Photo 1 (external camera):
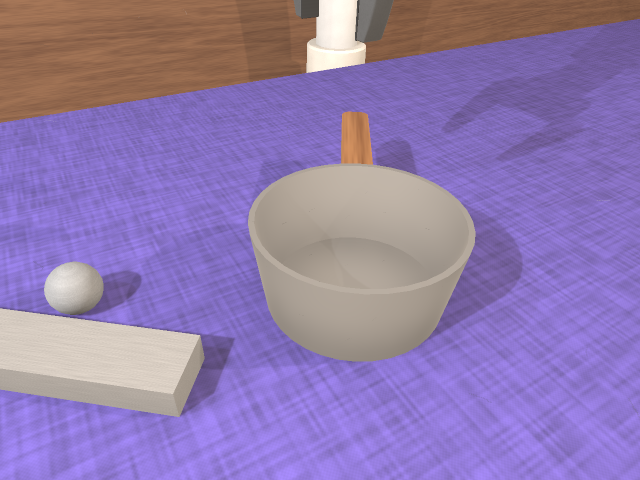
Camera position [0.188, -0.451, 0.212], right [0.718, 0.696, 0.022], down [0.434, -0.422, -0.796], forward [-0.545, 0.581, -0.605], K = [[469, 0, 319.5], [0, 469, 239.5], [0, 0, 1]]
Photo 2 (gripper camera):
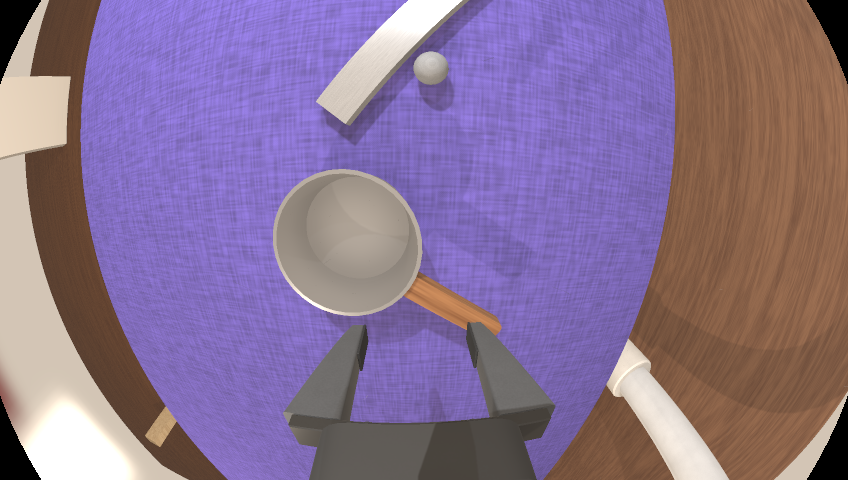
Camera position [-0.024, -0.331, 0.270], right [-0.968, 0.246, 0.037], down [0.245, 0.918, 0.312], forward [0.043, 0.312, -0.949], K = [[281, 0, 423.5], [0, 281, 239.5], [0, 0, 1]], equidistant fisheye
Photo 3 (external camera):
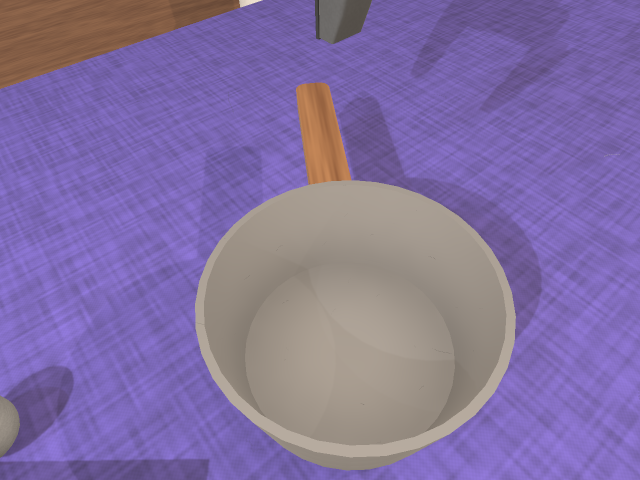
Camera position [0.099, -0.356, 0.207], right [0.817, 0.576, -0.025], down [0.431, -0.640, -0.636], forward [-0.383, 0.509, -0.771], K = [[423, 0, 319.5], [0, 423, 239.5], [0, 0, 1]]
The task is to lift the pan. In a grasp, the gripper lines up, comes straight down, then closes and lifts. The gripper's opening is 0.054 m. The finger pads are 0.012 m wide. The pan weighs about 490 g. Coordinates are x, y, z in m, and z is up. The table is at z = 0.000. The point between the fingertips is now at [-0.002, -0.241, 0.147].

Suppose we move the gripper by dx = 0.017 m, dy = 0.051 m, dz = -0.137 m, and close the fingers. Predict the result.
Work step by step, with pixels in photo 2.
Open fingertips: [386, 295] and [437, 294]
Their height above the table: 0.010 m
Way in: a finger hits the pan at [441, 312].
Answer: A finger hits the pan on the way in.
